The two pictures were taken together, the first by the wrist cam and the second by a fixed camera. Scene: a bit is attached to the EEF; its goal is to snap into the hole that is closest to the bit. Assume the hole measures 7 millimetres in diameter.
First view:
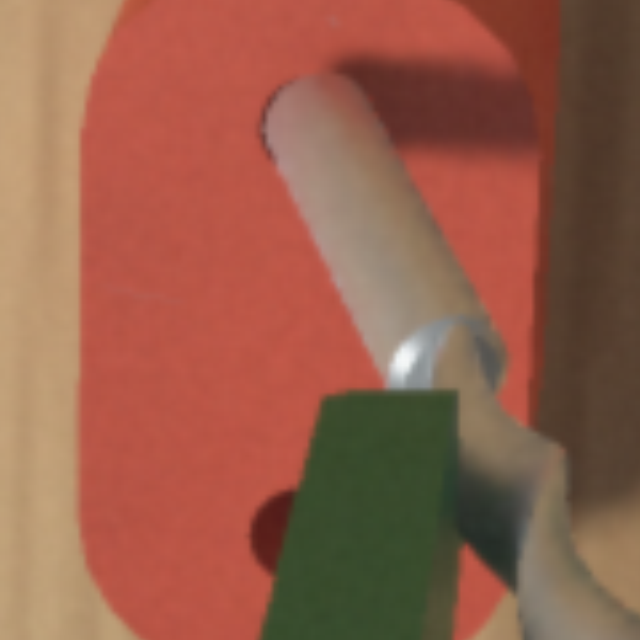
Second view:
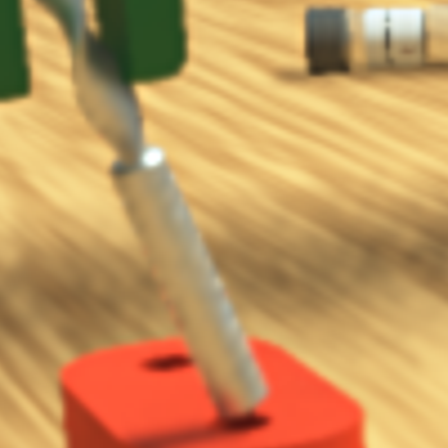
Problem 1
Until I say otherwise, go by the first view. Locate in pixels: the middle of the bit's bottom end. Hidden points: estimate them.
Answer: [315, 117]

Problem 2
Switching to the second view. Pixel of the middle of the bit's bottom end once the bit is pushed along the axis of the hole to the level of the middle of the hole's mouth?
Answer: [245, 427]

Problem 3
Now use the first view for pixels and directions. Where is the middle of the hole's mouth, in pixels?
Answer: [320, 130]

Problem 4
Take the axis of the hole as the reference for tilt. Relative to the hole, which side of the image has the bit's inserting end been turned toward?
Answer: Left

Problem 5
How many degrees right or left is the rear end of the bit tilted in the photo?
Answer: 19° right.

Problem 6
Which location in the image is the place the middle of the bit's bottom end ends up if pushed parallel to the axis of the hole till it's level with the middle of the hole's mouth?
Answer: [321, 97]

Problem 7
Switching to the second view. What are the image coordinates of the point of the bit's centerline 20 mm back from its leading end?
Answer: [169, 239]

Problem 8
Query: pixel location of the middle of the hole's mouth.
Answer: [239, 422]

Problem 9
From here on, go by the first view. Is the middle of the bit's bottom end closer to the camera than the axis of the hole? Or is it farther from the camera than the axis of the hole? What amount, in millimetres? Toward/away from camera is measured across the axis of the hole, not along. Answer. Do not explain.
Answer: 2.0 mm closer

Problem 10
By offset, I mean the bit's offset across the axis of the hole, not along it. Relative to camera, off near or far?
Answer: Near

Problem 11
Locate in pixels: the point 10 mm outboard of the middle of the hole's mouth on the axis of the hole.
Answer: [295, 218]

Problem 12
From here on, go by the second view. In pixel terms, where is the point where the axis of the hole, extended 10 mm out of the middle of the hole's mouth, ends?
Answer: [232, 329]

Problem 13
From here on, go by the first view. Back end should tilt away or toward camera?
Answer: away

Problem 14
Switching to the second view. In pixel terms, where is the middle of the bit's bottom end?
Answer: [243, 405]
